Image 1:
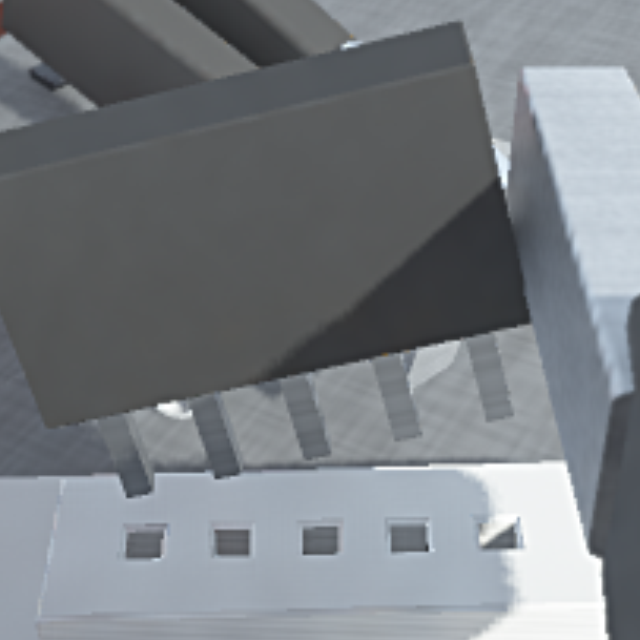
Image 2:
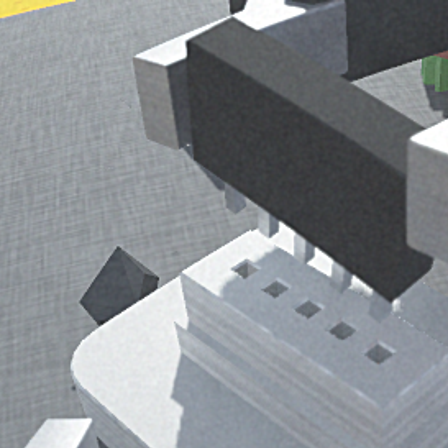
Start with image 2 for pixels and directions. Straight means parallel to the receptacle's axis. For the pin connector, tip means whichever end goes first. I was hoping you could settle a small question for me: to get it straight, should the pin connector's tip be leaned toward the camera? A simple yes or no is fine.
Yes

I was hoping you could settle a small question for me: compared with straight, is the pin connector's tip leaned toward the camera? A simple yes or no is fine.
No

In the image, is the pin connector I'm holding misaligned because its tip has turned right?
No

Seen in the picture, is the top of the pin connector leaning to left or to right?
right

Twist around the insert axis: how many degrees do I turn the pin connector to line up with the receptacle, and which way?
2°, clockwise

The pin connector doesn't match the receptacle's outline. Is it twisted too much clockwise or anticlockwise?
anticlockwise
